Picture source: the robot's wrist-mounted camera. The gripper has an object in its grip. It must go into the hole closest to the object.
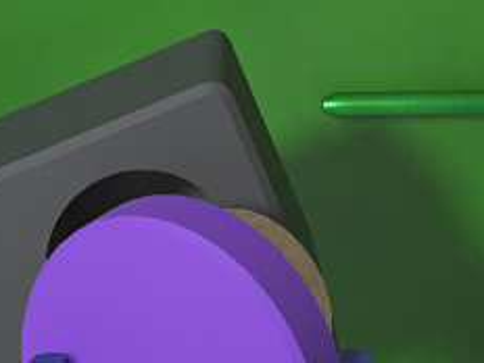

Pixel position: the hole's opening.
(142, 265)
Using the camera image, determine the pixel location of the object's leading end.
(244, 302)
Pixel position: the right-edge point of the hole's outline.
(239, 271)
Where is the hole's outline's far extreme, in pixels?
(136, 361)
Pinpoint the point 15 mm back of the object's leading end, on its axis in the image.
(200, 350)
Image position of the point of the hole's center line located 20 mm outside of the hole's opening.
(129, 335)
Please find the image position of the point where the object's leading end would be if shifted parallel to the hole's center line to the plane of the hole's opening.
(242, 269)
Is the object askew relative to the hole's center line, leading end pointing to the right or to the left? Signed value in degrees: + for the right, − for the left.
27.4
